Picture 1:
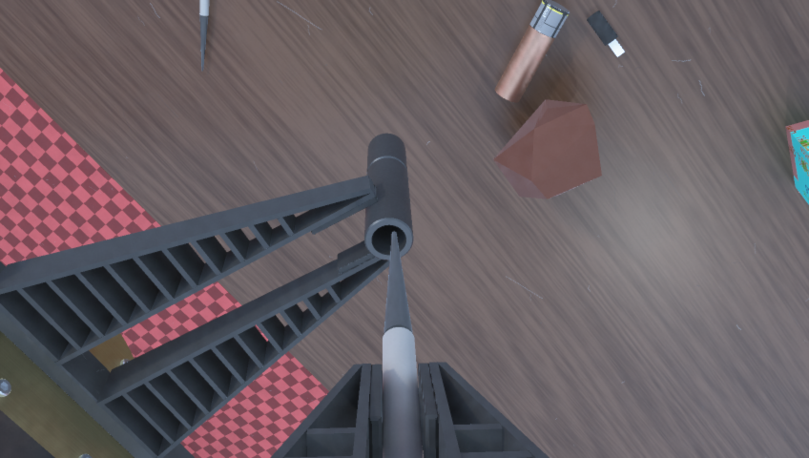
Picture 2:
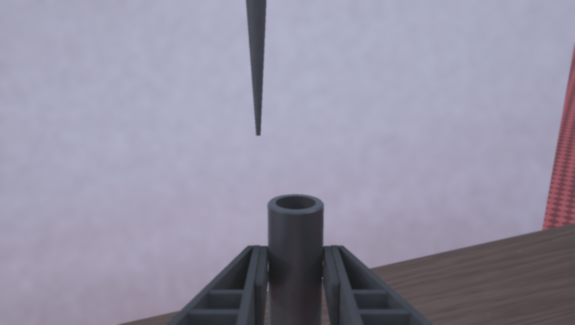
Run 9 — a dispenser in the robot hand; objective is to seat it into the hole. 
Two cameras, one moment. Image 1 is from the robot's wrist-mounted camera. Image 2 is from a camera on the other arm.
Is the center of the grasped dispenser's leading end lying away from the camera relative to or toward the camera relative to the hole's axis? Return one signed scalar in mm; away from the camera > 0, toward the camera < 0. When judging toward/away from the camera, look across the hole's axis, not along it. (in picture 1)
-10.7
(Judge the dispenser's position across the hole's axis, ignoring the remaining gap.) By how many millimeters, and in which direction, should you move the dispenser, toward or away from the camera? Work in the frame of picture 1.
10.7 mm away from the camera
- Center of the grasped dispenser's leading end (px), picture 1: [394, 233]
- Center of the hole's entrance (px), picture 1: [388, 240]
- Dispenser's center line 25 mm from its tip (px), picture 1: [396, 292]
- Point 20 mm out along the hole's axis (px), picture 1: [390, 281]
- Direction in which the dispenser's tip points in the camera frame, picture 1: [-0.03, -0.49, 0.87]
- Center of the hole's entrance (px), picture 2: [295, 202]
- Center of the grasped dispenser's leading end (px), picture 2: [258, 135]
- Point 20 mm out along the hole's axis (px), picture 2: [296, 118]
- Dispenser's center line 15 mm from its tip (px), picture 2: [257, 72]
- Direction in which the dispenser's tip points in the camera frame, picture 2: [0.00, 0.97, 0.25]
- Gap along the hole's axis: 15.0 mm
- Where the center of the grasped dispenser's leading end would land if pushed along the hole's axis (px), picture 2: [259, 194]
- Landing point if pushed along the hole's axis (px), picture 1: [393, 205]
